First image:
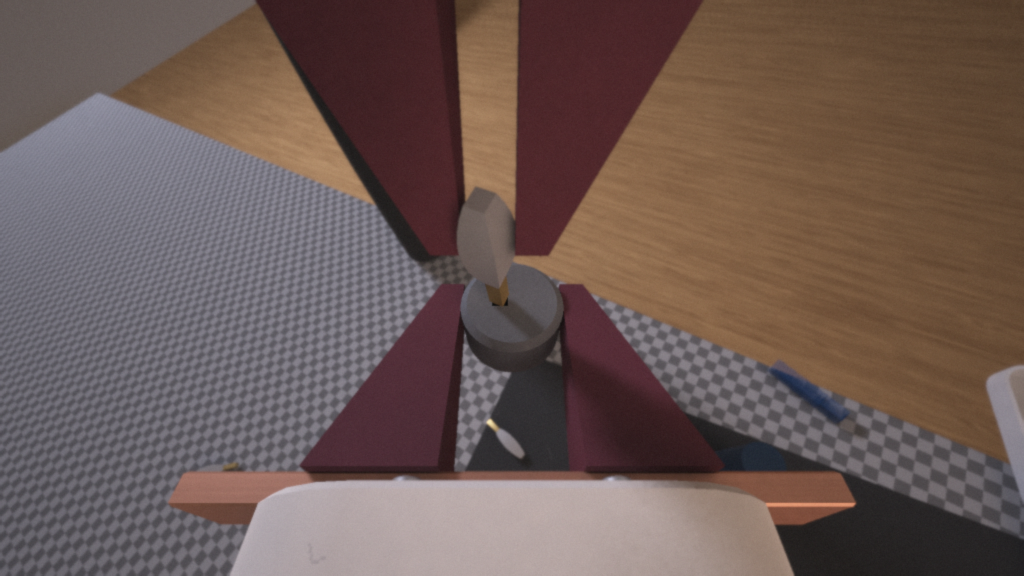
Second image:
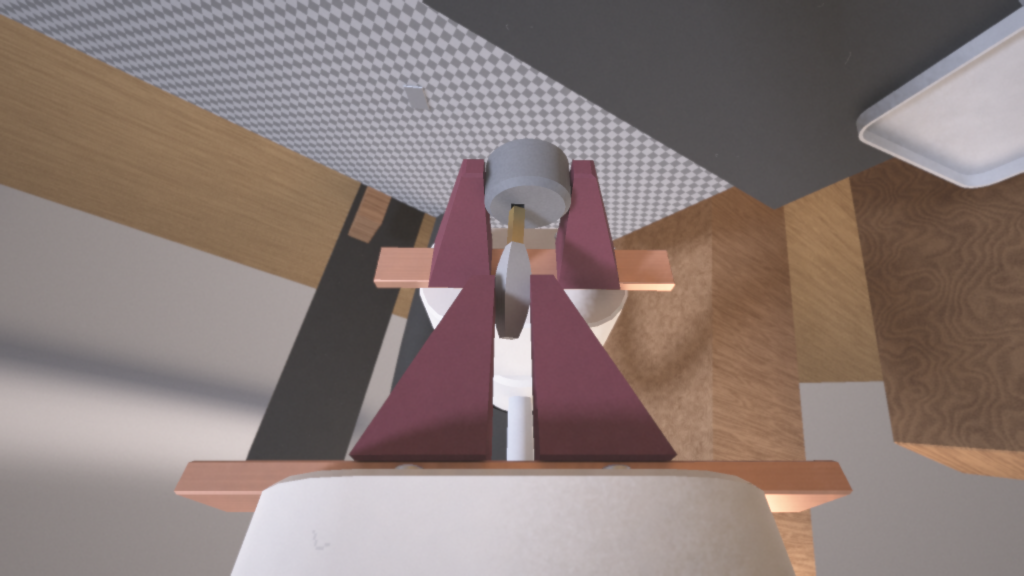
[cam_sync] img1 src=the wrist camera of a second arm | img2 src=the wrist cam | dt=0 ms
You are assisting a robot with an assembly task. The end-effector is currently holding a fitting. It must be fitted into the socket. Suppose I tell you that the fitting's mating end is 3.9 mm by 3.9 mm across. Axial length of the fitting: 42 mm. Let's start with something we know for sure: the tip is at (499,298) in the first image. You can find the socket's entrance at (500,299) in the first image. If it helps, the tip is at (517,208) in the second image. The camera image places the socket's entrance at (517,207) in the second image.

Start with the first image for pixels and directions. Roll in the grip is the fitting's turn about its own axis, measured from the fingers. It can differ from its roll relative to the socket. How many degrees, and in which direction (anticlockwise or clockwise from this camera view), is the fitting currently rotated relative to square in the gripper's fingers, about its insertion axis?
25°, clockwise
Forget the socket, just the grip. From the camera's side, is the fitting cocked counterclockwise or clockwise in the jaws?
clockwise
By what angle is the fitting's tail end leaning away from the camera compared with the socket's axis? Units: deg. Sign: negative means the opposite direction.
-7
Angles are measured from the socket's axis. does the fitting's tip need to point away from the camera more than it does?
no
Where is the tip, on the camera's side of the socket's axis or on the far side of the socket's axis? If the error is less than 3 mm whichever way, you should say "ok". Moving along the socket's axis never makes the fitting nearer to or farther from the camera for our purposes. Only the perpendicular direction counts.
ok
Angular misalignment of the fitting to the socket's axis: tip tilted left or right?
right
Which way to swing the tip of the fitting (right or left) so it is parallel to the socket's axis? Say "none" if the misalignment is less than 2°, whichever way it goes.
left
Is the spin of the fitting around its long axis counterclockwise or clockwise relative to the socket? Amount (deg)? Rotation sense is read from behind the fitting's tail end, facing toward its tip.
clockwise, 25°
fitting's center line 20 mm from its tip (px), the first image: (492,262)
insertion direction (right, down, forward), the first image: [0.00, 0.54, 0.84]
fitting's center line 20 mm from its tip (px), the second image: (513,267)
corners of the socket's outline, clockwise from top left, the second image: (510,203), (524,203), (524,211), (510,211)
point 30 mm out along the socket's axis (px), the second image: (517,294)
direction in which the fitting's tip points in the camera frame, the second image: [0.06, -0.96, 0.26]
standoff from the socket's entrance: 0.04 cm
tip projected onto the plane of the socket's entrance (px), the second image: (517,207)
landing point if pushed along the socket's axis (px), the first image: (499,299)
